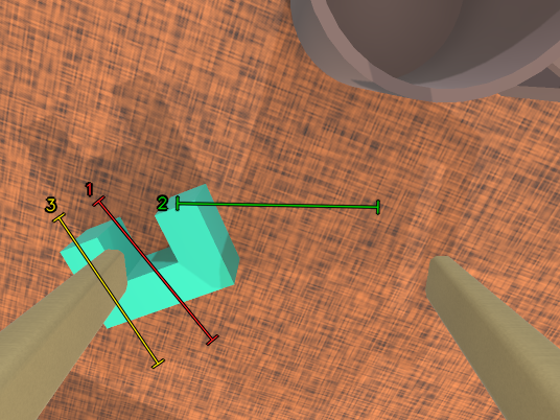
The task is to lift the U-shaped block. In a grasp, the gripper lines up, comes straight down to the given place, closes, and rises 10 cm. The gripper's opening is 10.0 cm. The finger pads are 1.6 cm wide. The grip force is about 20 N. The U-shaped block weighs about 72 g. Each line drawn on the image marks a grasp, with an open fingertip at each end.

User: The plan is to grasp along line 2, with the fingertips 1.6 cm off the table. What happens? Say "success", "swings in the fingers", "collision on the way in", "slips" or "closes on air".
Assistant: collision on the way in
